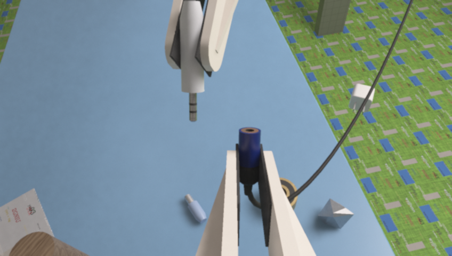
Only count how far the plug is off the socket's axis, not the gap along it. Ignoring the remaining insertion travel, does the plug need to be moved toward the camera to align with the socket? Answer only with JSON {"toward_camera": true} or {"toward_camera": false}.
{"toward_camera": true}
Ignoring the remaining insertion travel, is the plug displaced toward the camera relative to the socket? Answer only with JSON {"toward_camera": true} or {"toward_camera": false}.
{"toward_camera": false}
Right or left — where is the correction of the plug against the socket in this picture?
Right
